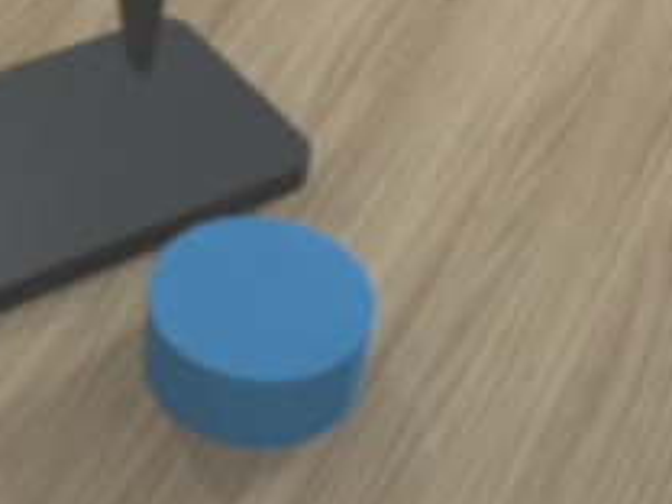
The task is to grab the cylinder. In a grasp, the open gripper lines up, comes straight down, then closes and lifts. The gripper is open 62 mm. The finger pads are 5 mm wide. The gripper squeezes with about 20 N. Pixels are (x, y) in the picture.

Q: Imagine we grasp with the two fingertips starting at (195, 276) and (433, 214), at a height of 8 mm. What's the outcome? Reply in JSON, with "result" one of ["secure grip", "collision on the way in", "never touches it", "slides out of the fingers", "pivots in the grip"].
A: {"result": "collision on the way in"}
